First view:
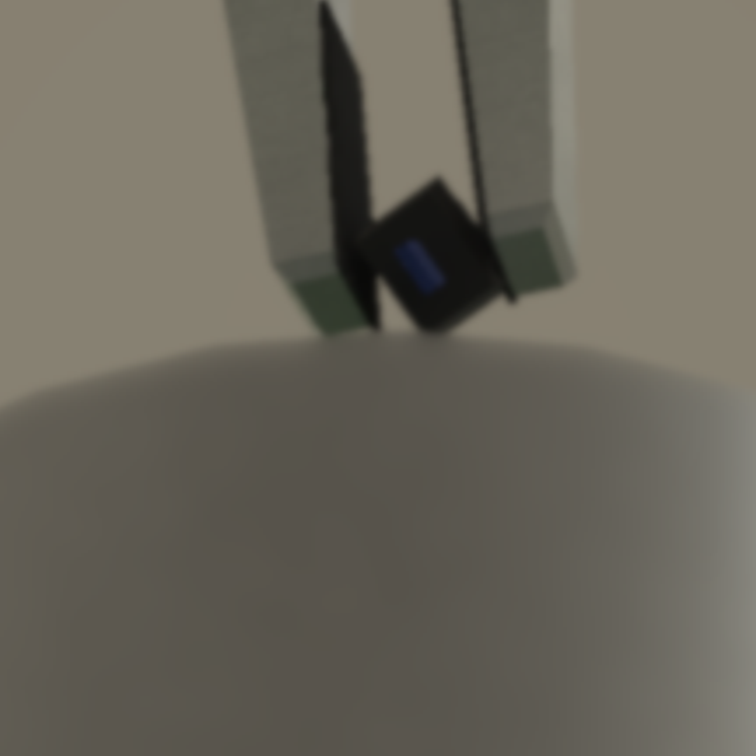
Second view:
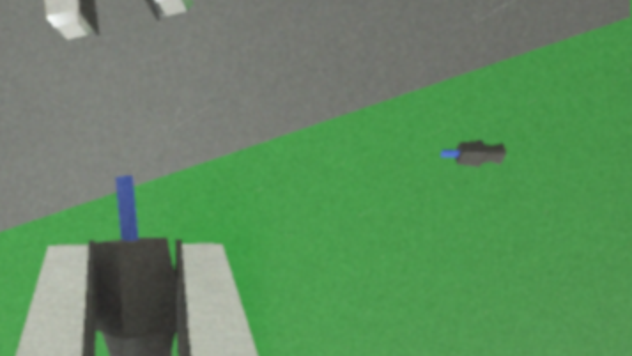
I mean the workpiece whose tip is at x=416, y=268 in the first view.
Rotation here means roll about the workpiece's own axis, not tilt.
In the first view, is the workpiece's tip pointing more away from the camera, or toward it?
toward

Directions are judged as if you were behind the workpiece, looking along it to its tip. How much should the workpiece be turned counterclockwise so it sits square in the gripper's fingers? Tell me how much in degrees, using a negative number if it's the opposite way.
23.1

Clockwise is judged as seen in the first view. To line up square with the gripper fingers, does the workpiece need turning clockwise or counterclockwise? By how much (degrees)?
23.1° clockwise

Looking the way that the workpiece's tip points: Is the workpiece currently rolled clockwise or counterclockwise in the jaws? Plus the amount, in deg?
23.1° clockwise
